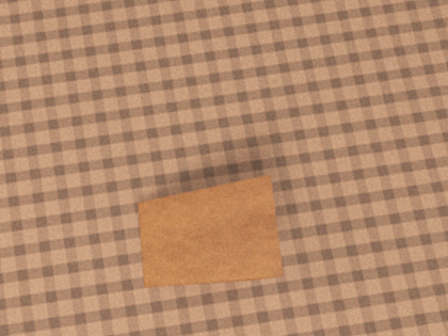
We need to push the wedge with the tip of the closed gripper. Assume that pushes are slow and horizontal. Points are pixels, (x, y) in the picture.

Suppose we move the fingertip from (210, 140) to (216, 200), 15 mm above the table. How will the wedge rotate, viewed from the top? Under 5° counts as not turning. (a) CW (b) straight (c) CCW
b
